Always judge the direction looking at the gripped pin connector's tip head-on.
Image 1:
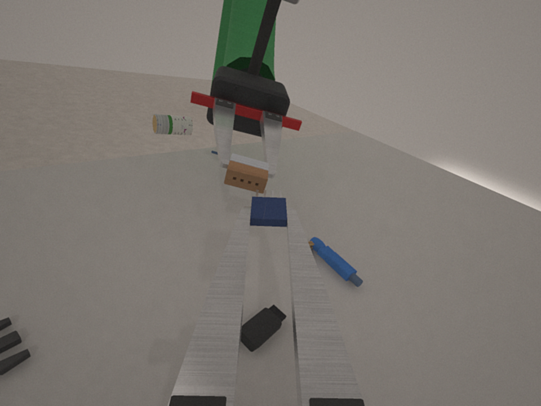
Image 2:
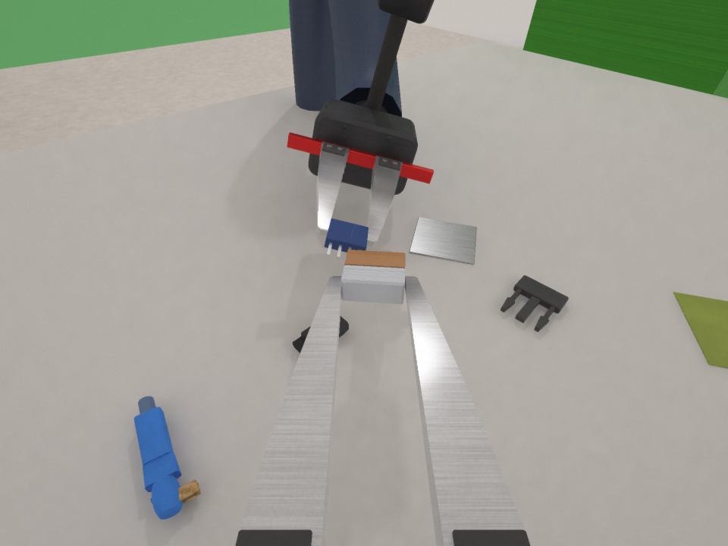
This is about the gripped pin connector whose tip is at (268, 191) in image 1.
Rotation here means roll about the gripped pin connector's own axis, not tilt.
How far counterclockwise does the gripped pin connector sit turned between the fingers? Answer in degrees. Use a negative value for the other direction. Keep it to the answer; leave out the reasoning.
0
